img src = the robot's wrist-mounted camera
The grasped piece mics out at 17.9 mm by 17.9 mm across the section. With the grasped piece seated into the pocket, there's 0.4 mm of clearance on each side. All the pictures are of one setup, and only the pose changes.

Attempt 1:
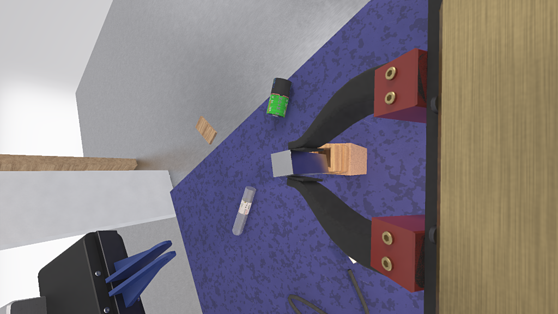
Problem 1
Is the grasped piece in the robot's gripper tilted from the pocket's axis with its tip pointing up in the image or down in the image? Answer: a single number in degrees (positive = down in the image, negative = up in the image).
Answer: 0

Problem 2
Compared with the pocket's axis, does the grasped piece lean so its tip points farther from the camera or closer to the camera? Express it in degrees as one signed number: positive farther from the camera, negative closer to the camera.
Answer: 0

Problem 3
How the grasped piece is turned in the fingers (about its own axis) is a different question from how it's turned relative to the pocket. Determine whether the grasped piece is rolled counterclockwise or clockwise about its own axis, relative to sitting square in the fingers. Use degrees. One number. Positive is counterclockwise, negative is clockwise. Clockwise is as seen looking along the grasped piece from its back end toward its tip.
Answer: 11
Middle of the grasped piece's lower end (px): (319, 165)
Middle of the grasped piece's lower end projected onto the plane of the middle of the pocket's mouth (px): (320, 165)

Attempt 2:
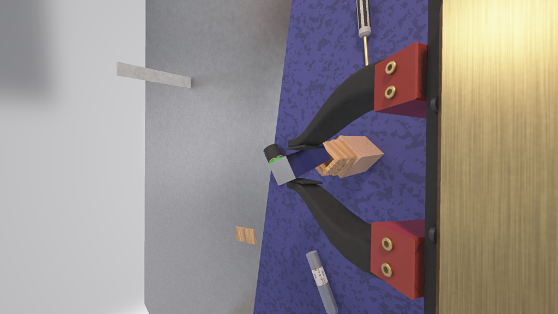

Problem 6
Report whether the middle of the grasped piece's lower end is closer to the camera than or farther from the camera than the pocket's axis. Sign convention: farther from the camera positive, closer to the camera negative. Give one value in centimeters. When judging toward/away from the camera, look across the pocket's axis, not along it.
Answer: -0.60

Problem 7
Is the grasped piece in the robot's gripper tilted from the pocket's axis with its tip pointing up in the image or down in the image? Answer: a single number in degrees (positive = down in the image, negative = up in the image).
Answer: -9

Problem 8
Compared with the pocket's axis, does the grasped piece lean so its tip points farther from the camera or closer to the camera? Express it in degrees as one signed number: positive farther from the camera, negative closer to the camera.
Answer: 8

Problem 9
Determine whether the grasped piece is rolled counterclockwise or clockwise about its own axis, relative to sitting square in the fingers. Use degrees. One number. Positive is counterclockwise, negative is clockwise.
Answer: 23
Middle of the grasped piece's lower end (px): (319, 154)
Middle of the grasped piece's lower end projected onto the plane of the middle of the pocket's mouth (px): (326, 153)
